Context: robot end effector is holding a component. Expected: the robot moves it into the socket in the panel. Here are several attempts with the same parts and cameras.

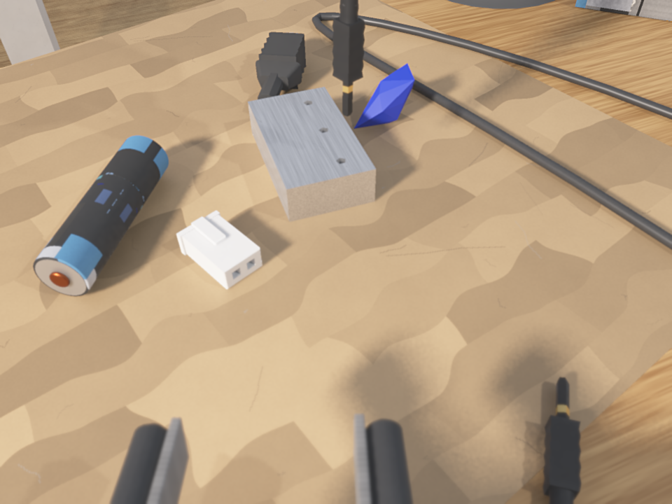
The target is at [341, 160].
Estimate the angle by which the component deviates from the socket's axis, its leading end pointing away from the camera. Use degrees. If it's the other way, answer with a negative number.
-0.5

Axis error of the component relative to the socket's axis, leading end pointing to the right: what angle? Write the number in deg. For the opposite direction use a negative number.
-1.1

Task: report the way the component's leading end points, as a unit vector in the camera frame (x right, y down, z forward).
[0.00, 0.70, 0.71]

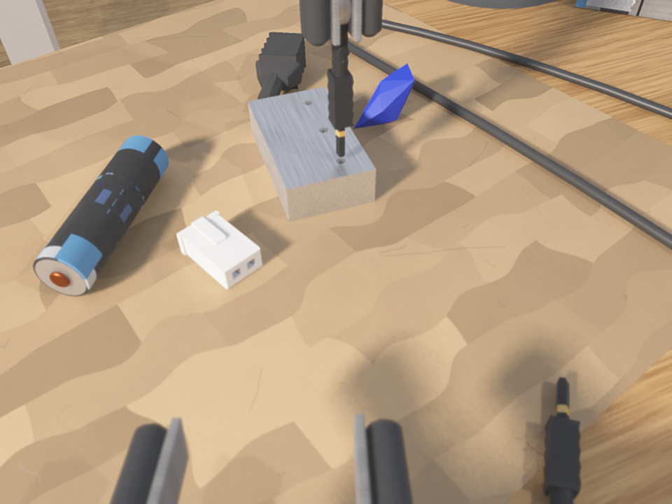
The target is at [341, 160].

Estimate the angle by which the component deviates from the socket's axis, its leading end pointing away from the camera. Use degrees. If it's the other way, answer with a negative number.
0.0

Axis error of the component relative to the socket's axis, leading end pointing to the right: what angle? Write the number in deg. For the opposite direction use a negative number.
0.0

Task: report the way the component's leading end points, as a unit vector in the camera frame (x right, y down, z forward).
[0.02, 0.69, 0.72]

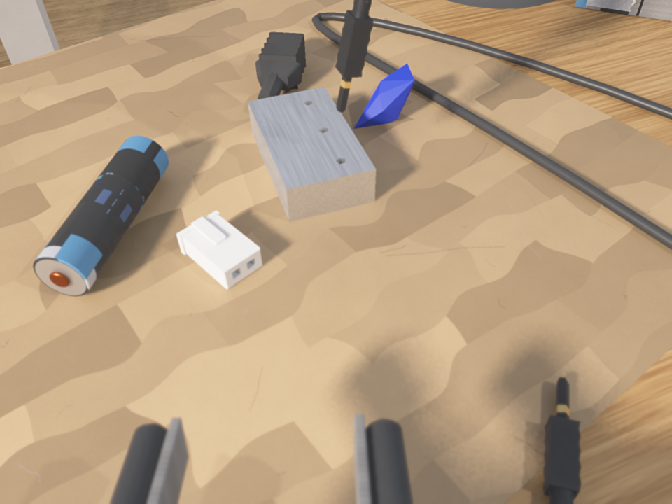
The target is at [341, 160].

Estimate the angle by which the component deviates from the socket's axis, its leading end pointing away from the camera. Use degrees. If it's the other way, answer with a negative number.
-4.7

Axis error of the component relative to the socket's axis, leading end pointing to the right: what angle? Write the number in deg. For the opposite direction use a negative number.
-11.1

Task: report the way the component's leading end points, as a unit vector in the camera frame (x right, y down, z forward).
[-0.18, 0.74, 0.65]

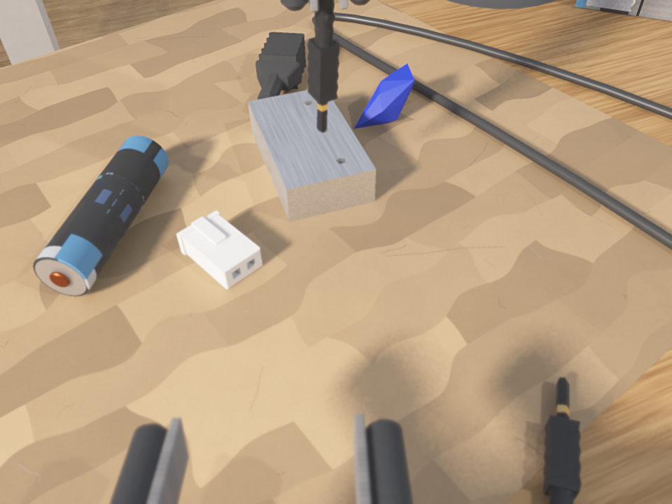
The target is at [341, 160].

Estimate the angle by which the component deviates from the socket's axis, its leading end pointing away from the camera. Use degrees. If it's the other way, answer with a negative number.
+5.7

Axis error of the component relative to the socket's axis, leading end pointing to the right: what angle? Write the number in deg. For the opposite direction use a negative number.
-2.7

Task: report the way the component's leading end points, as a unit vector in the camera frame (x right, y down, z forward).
[-0.03, 0.62, 0.78]
